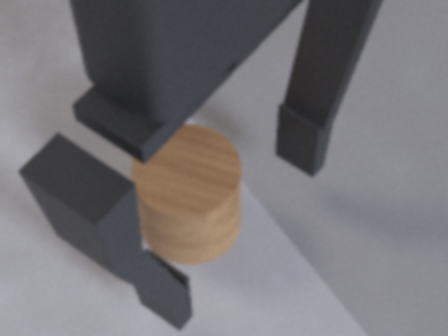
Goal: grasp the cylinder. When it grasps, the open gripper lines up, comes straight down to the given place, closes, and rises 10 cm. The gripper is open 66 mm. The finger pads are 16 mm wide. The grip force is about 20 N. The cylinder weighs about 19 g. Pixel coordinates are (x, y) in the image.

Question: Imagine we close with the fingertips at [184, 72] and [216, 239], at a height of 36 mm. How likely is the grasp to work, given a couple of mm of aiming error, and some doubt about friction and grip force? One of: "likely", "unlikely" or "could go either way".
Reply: unlikely
